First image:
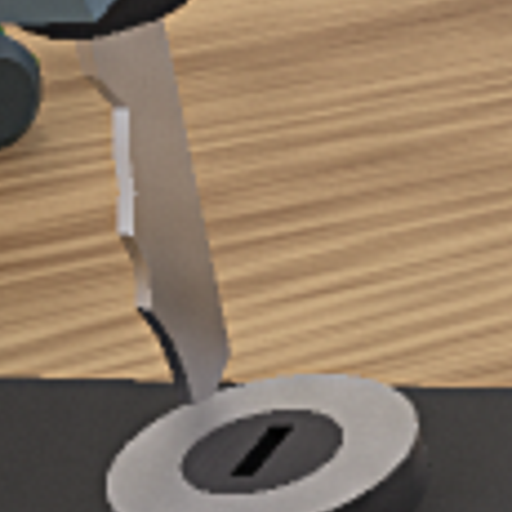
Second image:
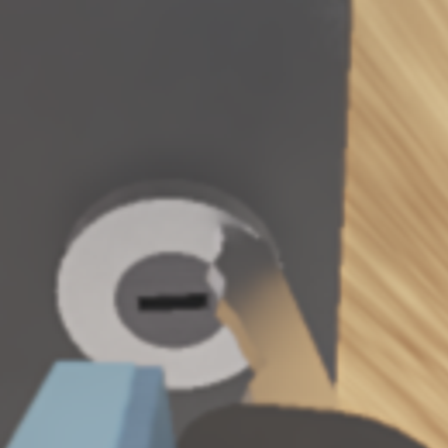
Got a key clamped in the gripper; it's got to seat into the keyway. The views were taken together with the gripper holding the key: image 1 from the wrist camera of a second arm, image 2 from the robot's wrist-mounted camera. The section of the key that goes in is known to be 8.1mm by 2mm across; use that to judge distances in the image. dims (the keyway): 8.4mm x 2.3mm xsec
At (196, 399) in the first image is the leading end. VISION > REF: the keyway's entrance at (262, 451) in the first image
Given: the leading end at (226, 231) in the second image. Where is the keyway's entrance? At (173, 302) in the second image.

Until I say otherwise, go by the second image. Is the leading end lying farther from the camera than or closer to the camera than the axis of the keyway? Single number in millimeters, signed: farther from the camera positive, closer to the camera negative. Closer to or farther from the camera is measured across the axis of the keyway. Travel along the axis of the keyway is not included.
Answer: -10.0
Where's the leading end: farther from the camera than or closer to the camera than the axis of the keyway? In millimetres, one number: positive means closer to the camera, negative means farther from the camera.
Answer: 10.0
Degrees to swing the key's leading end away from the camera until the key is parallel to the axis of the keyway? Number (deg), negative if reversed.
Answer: -1
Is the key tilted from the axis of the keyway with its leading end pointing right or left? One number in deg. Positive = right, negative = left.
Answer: -8
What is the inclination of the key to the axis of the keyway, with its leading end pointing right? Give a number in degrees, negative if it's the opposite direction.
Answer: -8
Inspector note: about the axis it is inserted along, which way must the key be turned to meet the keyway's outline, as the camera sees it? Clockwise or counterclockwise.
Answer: counterclockwise
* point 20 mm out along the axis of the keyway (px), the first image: (201, 234)
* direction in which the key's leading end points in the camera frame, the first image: [0.11, 0.88, 0.46]
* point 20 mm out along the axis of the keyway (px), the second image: (171, 413)
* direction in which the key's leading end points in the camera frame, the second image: [-0.24, -0.64, 0.73]
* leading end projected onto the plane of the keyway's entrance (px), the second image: (226, 227)
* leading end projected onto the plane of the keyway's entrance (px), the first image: (199, 407)
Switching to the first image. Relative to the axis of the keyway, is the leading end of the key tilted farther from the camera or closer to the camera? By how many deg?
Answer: closer, 7°
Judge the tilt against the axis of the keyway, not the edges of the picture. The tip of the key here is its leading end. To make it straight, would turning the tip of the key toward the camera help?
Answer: No
